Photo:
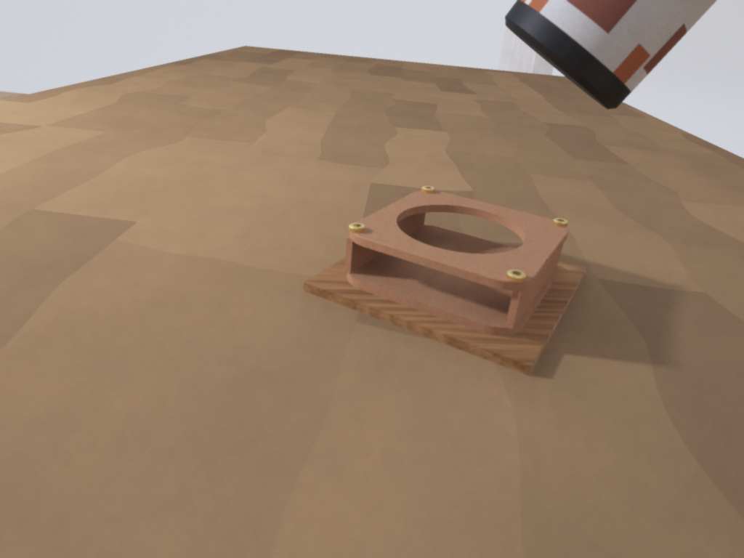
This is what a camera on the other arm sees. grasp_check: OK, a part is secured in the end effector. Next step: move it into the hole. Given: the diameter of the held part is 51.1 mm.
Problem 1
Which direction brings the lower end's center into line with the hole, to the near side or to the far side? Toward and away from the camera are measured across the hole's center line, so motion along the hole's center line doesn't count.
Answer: far side

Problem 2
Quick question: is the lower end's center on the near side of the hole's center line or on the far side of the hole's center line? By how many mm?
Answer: 14 mm to the near side

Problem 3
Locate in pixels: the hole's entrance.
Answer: (460, 226)

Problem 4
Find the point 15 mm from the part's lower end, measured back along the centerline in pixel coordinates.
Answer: (587, 29)

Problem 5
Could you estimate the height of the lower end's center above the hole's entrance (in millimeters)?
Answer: 71

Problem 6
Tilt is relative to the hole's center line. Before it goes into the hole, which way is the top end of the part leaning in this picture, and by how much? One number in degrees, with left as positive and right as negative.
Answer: -30°

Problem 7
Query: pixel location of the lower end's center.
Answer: (556, 67)

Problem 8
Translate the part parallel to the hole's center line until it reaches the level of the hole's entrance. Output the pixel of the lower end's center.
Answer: (516, 248)
